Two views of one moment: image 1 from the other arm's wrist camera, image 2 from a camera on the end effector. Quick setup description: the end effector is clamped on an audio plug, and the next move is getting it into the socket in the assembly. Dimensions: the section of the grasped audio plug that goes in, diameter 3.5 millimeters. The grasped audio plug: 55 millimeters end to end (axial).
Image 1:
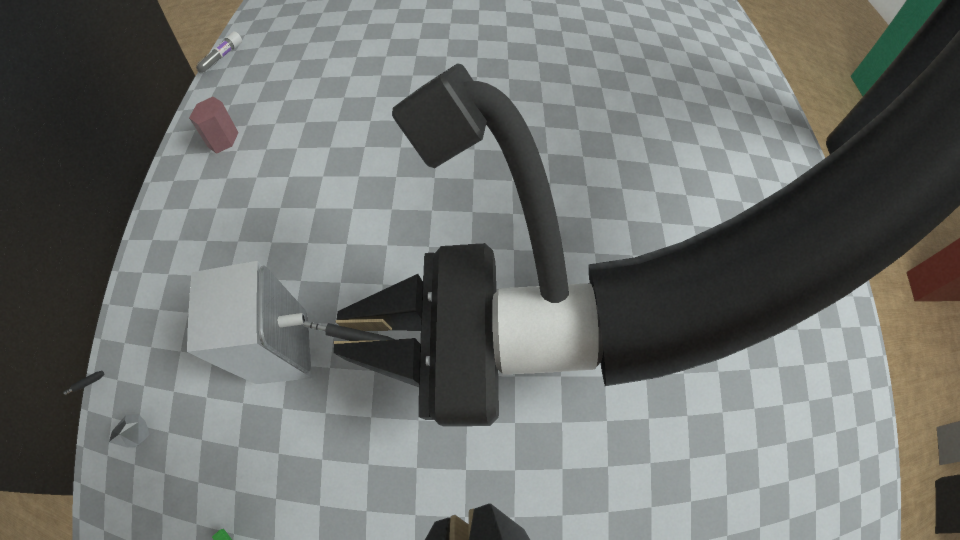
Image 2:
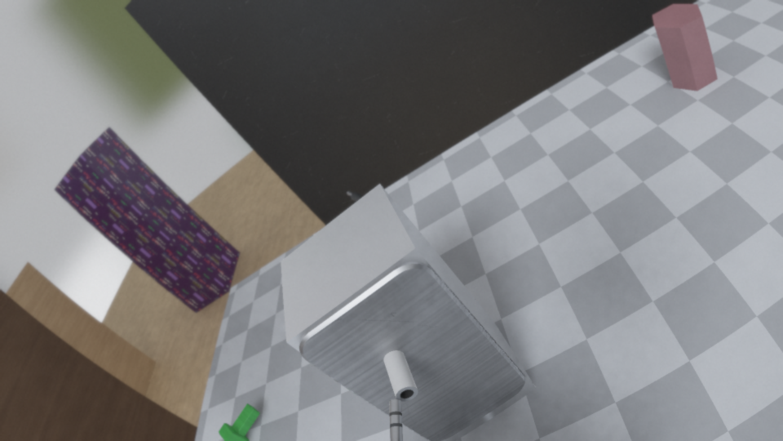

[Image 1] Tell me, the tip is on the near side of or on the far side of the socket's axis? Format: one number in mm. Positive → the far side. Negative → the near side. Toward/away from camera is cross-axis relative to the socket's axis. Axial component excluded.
-2

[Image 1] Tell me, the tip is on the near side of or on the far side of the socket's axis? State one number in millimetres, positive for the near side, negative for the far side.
2

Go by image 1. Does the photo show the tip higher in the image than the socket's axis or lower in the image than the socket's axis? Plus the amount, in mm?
3 mm lower

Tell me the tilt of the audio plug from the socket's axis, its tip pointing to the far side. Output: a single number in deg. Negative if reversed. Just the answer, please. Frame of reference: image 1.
1

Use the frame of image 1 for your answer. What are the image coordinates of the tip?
[304, 323]

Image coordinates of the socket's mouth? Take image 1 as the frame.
[303, 318]

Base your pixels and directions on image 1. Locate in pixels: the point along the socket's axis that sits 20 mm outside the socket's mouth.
[336, 313]

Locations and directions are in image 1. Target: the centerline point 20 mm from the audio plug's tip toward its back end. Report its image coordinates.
[337, 331]

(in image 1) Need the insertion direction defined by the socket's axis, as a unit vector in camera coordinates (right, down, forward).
[-0.98, 0.15, -0.12]

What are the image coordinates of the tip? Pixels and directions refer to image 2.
[395, 400]

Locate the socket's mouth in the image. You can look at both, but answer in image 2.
[406, 394]

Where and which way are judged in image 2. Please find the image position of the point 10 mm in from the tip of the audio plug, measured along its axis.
[396, 432]

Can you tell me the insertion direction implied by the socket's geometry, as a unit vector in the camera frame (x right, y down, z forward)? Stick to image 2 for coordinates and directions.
[-0.24, -0.46, 0.85]

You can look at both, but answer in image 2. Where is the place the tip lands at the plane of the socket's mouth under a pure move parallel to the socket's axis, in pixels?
[394, 398]

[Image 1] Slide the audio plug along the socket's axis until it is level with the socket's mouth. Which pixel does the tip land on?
[303, 323]
